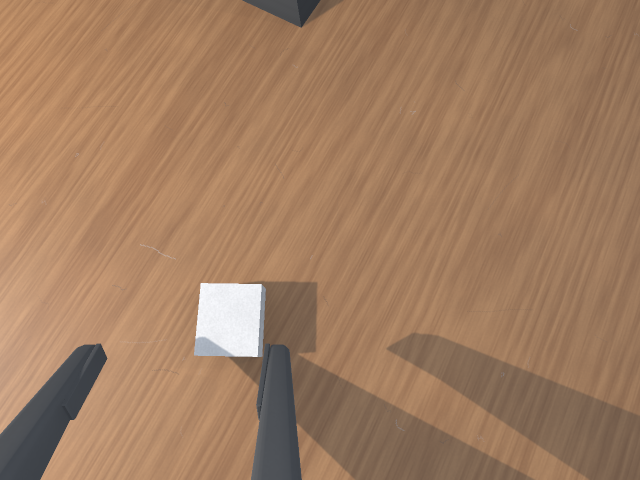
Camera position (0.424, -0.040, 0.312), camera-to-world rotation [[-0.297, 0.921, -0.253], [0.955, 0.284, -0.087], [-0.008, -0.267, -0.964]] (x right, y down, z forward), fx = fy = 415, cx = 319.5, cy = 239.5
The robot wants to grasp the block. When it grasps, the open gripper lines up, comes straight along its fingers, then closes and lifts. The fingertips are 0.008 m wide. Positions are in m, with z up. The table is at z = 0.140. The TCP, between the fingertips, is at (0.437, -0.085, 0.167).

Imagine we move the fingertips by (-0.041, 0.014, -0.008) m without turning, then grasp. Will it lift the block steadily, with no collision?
No

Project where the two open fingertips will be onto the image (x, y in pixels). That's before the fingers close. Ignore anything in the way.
(194, 256) and (338, 255)

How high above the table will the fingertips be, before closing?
0.018 m

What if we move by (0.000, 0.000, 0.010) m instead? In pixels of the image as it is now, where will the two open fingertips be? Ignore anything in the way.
(89, 350) and (262, 350)

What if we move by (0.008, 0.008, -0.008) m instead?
(128, 380) and (284, 380)
